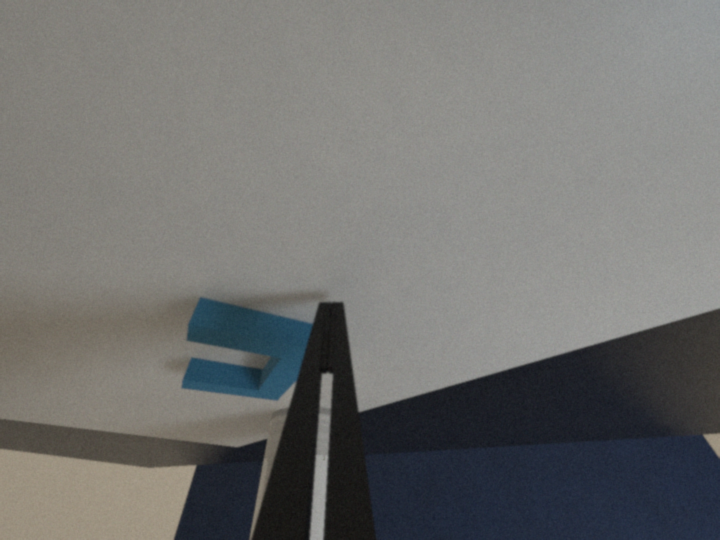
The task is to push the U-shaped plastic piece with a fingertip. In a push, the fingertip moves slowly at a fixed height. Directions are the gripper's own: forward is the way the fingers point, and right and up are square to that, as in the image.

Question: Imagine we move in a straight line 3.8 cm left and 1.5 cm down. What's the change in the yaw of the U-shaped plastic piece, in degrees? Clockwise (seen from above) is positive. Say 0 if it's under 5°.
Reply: -11

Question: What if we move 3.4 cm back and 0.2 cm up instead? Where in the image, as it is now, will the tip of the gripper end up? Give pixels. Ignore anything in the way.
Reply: [324, 395]

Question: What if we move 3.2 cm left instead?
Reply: [247, 305]

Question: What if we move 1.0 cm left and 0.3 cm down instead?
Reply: [306, 309]

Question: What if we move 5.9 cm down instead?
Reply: [340, 365]

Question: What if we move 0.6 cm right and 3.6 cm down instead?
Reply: [350, 346]
